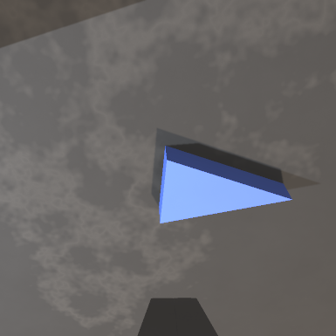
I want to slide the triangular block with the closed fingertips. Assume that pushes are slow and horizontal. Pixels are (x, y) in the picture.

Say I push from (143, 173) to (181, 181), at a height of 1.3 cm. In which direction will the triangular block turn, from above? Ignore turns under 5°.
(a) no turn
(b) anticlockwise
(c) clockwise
a
